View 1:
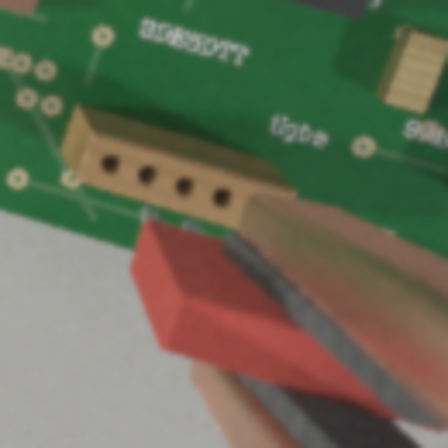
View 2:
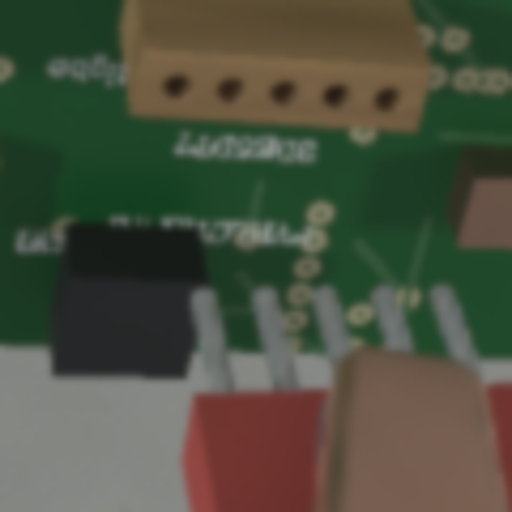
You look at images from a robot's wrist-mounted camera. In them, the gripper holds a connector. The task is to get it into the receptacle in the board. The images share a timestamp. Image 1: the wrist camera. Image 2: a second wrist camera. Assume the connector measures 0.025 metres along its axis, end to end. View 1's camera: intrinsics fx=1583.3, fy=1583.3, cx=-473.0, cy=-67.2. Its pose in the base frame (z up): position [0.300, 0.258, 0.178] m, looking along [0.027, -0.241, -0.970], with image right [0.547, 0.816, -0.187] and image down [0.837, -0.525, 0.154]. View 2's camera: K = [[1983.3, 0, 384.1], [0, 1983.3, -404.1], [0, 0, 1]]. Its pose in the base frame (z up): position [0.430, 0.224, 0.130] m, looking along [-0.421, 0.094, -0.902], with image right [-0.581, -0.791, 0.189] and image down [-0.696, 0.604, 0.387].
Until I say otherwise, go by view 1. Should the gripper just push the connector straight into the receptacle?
No. Swing the connector's back end 2° right, pivoting on its tip. Shift the connector 1.0 mm toward the bottom of the picture. Then push it straight in.

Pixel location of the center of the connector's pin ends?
(234, 238)

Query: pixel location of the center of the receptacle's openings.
(185, 186)

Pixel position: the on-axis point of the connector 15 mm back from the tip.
(275, 306)

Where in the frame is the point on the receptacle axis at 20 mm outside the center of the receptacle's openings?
(238, 262)

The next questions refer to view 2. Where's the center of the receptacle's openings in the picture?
(284, 95)

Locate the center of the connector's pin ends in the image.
(324, 296)

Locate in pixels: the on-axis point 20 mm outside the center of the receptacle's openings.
(335, 316)

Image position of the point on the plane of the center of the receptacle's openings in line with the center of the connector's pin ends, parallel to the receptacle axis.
(281, 109)

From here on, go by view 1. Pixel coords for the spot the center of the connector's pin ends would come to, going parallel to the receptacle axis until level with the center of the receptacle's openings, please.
(189, 176)

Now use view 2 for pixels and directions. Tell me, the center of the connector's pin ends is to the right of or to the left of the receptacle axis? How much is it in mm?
left, 0.4 mm
